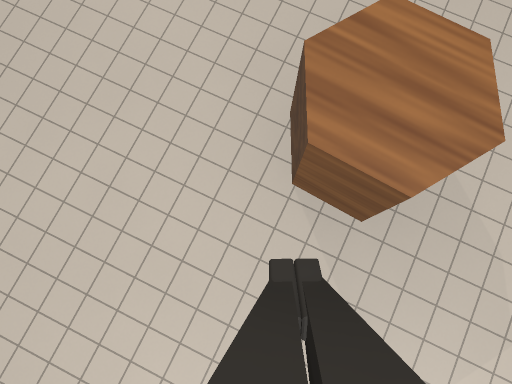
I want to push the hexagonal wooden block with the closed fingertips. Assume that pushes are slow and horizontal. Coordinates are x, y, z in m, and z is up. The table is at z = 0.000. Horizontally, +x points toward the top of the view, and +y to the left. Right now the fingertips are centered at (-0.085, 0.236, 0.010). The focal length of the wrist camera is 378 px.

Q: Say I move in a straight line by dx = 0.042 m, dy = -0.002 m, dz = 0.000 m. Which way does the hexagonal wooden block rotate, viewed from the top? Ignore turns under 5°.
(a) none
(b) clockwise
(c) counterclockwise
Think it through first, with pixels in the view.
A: The push goes from (293, 268) to (296, 129).
In the view, it goes mostly up.
The center of mass is at (374, 123). Projected to the push's height, it's at (364, 136).
The push's line passes left of the center of mass.
Pushing up, left of the center of mass, turns it clockwise.
Answer: b

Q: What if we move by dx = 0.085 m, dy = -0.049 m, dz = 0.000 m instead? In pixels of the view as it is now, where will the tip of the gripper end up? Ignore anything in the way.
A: (436, 8)
